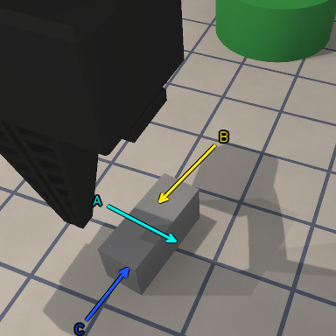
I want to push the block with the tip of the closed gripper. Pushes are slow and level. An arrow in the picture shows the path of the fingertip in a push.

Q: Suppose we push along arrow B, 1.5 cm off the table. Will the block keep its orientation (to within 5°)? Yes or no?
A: No
